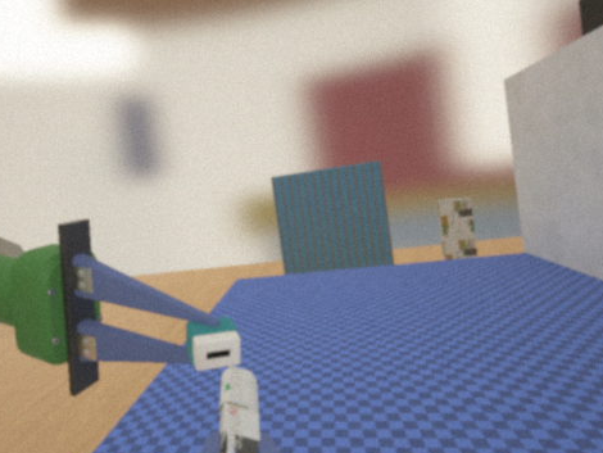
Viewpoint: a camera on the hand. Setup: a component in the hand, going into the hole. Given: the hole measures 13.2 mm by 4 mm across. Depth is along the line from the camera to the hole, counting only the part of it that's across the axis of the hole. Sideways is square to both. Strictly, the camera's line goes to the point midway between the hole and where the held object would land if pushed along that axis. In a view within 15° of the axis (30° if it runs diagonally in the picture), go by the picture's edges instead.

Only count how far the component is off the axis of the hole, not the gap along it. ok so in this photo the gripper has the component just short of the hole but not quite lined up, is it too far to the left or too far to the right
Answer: too far to the right
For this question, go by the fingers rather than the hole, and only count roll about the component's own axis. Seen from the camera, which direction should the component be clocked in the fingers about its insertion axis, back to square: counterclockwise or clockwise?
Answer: counterclockwise
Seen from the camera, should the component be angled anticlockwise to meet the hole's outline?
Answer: Yes
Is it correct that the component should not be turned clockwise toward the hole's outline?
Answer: Yes
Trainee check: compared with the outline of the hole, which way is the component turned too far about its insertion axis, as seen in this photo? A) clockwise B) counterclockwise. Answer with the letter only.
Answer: A
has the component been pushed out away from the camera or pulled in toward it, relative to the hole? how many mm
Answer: pushed out away from the camera, 3 mm
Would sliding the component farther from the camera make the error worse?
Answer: Yes
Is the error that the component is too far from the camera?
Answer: Yes
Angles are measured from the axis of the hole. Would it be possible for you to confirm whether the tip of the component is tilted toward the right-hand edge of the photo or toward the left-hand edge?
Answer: It is tilted toward the right-hand edge.
